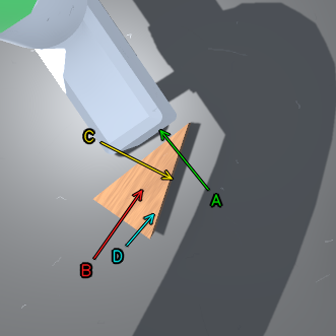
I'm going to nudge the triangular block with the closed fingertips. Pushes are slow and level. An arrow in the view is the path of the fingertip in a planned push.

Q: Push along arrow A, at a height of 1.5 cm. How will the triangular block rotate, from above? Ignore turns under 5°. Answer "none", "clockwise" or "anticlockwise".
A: anticlockwise
